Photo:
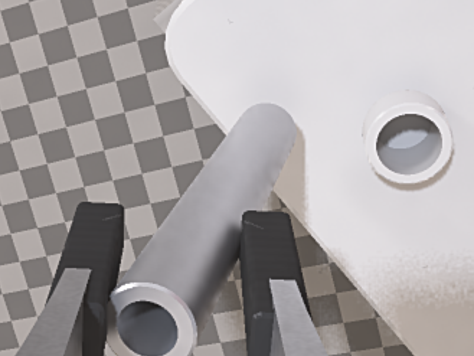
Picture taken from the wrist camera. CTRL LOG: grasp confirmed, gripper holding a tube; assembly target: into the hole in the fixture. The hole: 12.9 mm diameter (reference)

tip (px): (266, 132)
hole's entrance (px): (409, 144)
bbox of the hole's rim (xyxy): [376, 113, 442, 174]
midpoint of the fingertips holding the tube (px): (182, 231)
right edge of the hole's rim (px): (442, 141)
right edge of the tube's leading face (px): (296, 130)
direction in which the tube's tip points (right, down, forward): [0.29, -0.36, 0.89]

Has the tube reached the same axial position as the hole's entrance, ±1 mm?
yes
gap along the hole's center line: 1 mm
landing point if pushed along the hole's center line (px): (266, 131)
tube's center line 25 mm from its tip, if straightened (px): (260, 174)

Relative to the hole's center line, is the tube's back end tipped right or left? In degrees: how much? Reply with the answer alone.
7° left

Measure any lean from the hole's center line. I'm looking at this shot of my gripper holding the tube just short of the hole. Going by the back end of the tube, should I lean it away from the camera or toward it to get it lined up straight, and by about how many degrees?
Away from the camera, 2°

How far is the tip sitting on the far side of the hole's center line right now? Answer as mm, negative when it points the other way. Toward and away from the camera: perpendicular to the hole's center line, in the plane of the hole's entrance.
-6

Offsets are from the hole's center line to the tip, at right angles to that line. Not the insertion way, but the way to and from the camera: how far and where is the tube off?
6 mm too close to the camera
